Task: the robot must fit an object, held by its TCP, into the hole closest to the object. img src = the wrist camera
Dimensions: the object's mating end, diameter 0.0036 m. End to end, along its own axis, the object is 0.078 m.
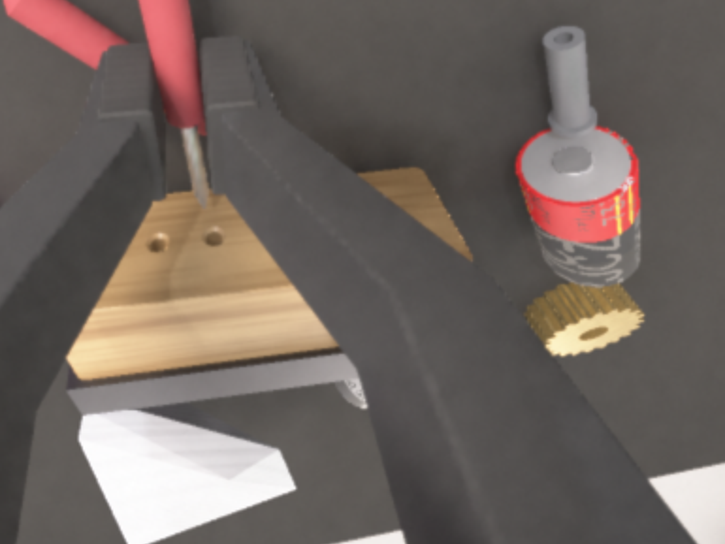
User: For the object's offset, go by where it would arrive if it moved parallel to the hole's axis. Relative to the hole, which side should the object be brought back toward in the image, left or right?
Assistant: Right
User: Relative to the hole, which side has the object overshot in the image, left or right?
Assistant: Left
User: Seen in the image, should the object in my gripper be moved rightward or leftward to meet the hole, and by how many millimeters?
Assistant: Rightward, 1.5 mm
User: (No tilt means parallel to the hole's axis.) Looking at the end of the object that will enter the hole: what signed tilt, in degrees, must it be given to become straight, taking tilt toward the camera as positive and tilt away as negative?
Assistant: -3.1°
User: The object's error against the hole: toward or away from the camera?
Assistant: Away
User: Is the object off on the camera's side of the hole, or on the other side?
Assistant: the other side
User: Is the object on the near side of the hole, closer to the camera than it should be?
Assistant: No
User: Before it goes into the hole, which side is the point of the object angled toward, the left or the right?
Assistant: It's angled toward the right.
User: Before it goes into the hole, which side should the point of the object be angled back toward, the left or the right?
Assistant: It should be angled back toward the left.
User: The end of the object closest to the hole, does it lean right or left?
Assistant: It leans right.
